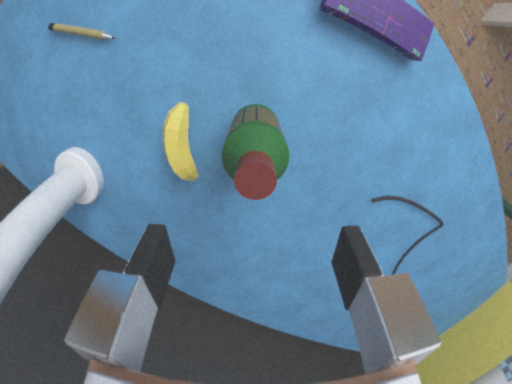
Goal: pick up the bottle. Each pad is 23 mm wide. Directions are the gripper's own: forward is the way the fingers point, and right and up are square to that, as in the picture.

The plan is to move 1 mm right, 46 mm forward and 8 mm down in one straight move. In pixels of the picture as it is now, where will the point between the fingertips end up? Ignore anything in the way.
[255, 207]

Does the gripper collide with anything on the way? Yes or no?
No
